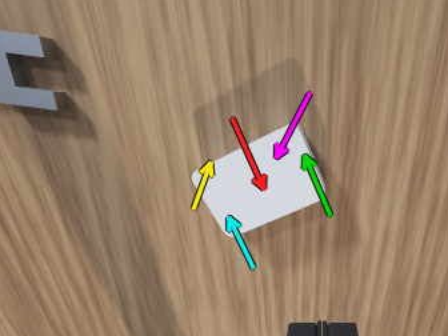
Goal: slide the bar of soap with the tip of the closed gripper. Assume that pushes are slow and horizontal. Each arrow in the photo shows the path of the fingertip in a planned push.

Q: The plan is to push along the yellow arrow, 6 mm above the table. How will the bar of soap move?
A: It slides, and turns clockwise by about 30° (seen from above).

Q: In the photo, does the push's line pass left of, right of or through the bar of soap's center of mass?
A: Left of it

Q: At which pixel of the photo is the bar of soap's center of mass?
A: (261, 182)

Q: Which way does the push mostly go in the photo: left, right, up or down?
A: up
